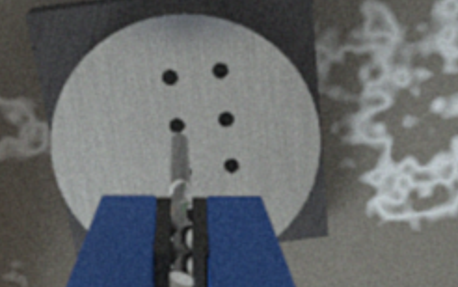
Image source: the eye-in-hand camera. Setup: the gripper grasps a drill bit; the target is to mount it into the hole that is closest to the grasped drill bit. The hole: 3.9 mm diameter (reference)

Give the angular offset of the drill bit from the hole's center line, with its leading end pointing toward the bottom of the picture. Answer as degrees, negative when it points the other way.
0
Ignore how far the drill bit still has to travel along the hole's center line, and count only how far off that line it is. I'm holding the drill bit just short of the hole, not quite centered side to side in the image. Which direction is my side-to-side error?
Rightward.
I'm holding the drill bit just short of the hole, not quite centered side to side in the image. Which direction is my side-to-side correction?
Leftward.
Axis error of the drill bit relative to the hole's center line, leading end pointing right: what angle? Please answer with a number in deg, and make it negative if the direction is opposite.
-1
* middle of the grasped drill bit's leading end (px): [179, 141]
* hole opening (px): [170, 77]
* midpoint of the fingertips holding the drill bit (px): [181, 224]
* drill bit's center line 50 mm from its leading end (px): [182, 265]
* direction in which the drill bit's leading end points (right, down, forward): [-0.01, -0.42, 0.91]
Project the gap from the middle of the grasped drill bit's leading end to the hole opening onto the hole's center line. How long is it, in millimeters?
Can't tell exactly when looking along the axis: about 37 to 58 mm. A look from the side would help.
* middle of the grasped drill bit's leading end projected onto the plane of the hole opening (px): [181, 80]
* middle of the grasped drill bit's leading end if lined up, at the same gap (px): [164, 138]
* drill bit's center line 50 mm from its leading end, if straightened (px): [175, 265]
